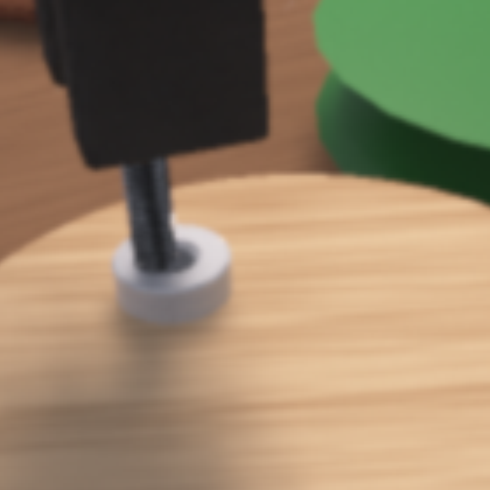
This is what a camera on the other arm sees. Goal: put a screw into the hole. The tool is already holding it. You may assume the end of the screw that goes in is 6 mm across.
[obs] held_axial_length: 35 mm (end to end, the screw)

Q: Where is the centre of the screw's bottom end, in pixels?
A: [155, 262]

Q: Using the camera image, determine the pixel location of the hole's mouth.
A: [171, 256]

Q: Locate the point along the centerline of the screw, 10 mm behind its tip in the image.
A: [148, 196]

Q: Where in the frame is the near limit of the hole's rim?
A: [172, 269]

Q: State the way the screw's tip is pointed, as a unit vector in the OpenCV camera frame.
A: [0.03, 0.76, 0.65]

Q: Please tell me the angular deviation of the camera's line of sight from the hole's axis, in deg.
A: 56°

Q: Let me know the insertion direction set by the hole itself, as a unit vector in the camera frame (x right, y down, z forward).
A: [0.03, 0.76, 0.65]

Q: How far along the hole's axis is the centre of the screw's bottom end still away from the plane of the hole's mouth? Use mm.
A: 0.6 mm

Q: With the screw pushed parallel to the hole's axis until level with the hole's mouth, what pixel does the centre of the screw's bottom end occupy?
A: [156, 266]

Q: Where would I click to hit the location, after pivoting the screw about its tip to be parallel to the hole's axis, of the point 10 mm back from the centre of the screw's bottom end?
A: [148, 196]

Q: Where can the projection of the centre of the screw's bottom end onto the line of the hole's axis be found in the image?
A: [170, 252]
